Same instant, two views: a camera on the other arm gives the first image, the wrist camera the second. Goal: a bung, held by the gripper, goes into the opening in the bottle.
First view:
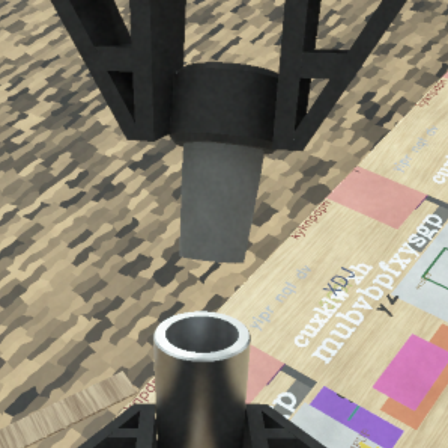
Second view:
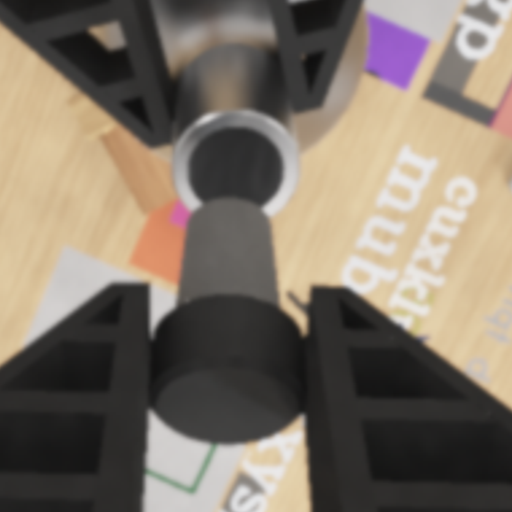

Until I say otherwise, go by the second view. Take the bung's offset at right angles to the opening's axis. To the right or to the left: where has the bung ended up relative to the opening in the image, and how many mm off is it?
To the left, 1.2 mm

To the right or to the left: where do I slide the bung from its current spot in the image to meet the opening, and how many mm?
To the right, 1.2 mm

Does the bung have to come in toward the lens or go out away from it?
in

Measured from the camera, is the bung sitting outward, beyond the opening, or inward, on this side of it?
Outward

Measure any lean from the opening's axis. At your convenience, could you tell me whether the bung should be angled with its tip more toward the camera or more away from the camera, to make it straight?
Away

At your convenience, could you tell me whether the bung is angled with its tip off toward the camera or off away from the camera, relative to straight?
Toward

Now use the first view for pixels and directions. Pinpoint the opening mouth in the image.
x=202, y=333

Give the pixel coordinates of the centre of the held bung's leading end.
x=211, y=259

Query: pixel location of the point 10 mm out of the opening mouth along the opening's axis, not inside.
x=203, y=282

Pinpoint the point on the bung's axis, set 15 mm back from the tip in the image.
x=222, y=164

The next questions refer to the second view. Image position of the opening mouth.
x=235, y=172

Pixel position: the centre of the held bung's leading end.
x=228, y=228

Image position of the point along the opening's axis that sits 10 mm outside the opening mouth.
x=236, y=204

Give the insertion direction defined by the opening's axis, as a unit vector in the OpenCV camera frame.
[0.03, -0.54, 0.84]

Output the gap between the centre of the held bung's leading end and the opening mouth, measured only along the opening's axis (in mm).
13.8

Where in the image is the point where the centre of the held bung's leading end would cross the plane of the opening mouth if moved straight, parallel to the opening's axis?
x=227, y=181

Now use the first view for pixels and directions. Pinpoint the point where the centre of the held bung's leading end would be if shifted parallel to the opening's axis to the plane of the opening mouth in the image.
x=209, y=330

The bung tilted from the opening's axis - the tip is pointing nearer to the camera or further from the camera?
Nearer
